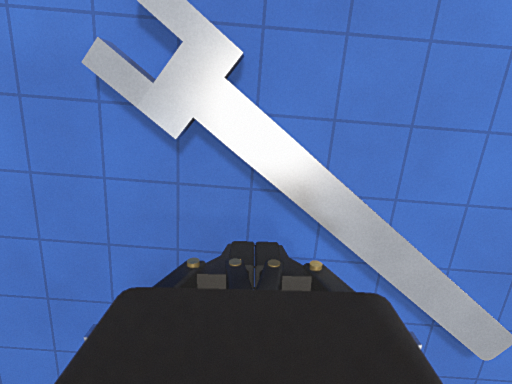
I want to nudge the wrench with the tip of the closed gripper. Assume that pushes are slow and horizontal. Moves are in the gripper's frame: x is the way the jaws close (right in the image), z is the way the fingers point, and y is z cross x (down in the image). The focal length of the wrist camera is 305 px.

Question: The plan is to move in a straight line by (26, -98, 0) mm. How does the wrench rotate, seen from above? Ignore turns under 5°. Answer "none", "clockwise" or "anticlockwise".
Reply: clockwise
